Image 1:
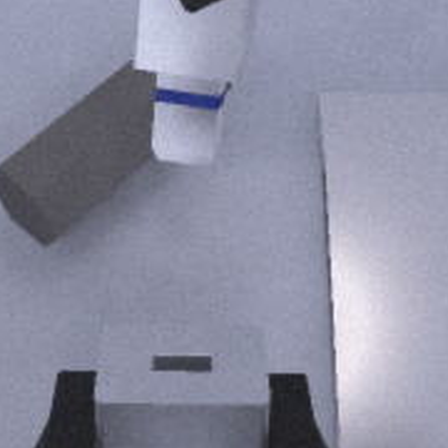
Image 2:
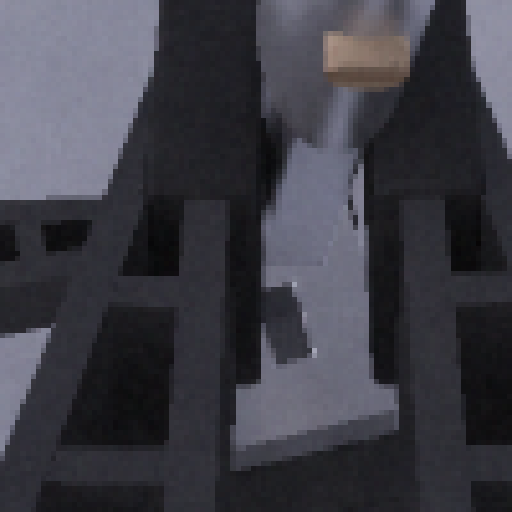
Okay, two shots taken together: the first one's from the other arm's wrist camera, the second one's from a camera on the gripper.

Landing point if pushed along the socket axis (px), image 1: [182, 362]
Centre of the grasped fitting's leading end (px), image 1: [185, 160]
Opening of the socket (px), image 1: [182, 362]
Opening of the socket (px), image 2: [284, 322]

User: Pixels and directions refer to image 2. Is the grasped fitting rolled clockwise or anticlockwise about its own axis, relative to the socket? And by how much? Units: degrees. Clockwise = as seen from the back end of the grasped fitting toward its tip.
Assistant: Clockwise, 15°

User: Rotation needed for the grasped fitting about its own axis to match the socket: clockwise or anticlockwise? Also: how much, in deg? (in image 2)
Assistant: Anticlockwise, 15°
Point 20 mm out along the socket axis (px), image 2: [280, 253]

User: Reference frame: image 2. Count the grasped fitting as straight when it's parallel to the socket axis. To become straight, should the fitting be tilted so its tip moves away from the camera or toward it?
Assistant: It should be tilted so its tip moves toward the camera.
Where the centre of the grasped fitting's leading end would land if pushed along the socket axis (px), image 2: [284, 323]
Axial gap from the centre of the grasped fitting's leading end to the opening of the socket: 26.9 mm
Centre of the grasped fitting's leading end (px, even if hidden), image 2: [278, 226]
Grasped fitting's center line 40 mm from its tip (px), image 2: [330, 36]

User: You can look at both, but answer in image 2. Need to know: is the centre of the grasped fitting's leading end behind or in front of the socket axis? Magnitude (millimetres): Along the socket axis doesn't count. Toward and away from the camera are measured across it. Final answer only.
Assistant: 0.0 mm

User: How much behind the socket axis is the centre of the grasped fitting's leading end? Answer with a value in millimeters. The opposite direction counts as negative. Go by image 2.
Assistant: 0.0
